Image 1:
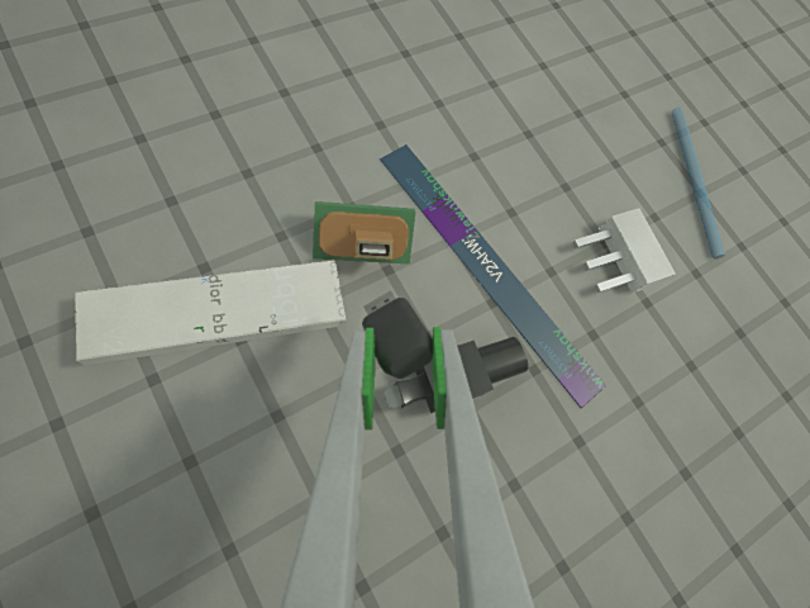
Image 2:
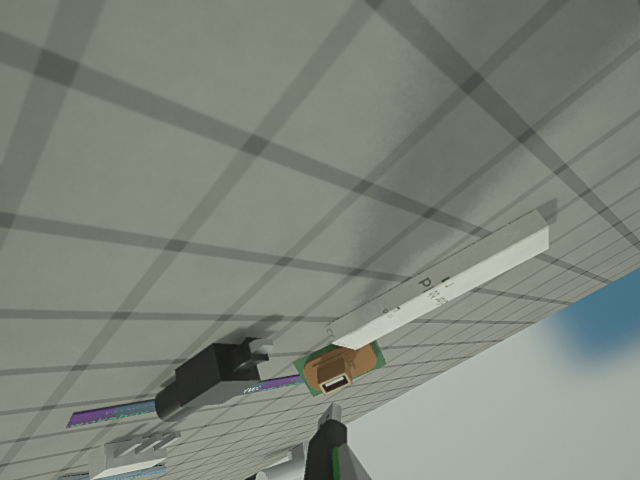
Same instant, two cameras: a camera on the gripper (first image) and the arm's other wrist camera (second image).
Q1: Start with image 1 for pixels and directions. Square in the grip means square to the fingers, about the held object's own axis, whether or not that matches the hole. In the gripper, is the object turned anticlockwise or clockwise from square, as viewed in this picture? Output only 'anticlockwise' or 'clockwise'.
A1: anticlockwise

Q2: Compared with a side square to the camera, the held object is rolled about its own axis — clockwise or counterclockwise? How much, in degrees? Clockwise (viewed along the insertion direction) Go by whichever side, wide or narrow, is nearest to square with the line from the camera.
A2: 2° counterclockwise

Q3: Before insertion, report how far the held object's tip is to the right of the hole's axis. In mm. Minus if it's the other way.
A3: -3

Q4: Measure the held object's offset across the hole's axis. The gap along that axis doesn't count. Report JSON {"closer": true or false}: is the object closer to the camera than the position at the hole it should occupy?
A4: {"closer": false}

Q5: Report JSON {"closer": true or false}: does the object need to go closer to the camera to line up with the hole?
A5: {"closer": true}

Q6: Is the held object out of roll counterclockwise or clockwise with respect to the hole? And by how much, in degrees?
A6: 33° counterclockwise

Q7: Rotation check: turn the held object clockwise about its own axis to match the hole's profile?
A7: Yes

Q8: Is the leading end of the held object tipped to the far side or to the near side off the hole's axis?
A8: Near side
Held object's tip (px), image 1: [379, 302]
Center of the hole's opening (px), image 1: [374, 249]
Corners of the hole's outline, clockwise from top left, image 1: [359, 242], [390, 244], [389, 256], [358, 254]
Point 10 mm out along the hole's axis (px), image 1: [376, 258]
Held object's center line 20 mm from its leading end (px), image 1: [392, 327]
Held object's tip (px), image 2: [329, 413]
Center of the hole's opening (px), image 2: [335, 384]
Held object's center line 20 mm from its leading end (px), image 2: [326, 452]
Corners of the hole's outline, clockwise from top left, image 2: [321, 385], [344, 374], [348, 382], [326, 393]
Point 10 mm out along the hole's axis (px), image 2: [336, 396]
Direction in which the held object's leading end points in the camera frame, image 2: [0.09, -0.34, 0.94]
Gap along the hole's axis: 32 mm
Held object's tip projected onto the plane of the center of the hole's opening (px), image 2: [326, 369]
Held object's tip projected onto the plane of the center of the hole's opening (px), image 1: [373, 271]

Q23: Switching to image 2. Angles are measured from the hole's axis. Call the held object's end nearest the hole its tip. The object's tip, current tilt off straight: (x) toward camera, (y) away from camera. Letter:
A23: x
